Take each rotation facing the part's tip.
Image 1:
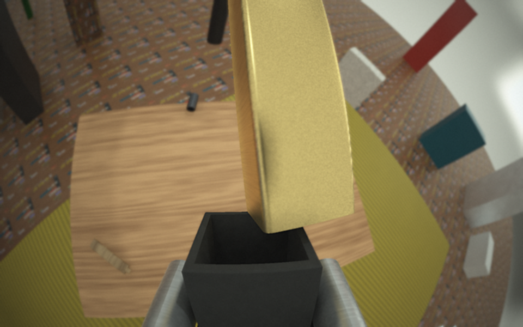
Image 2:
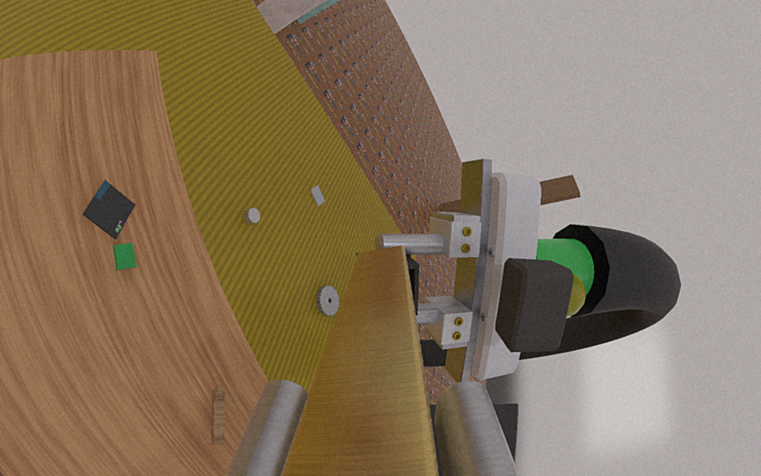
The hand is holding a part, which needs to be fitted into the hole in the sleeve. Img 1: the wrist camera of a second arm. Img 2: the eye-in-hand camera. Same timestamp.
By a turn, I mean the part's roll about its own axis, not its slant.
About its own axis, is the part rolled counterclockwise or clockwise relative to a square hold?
Clockwise

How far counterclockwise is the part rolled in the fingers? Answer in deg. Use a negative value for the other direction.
-10.5
